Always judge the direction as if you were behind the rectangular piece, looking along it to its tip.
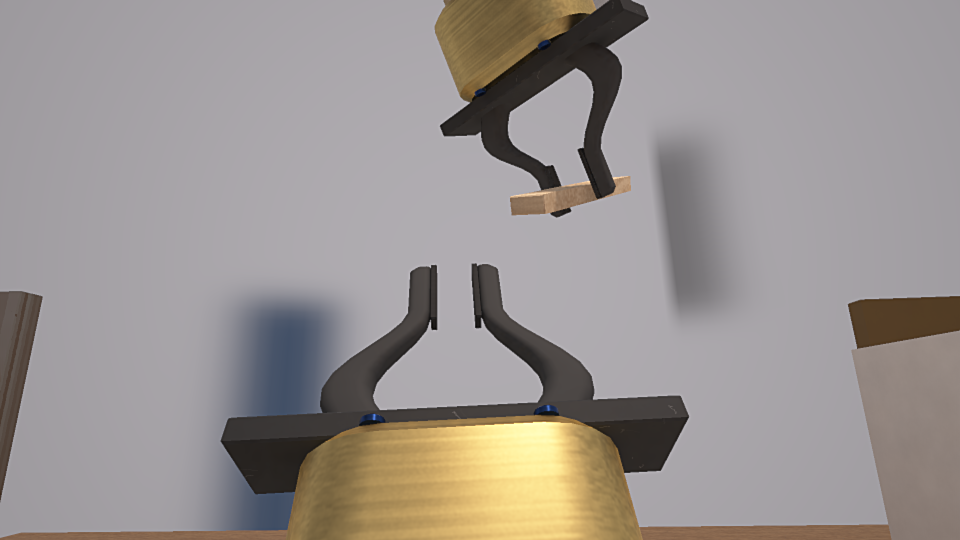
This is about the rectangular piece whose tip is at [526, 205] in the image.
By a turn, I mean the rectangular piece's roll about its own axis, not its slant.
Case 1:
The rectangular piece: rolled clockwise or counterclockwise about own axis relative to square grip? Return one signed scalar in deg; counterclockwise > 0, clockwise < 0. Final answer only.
+19
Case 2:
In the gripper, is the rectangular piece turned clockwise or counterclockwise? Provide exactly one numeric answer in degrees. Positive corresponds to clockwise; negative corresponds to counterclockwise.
-19
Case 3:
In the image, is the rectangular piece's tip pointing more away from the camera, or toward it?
Toward
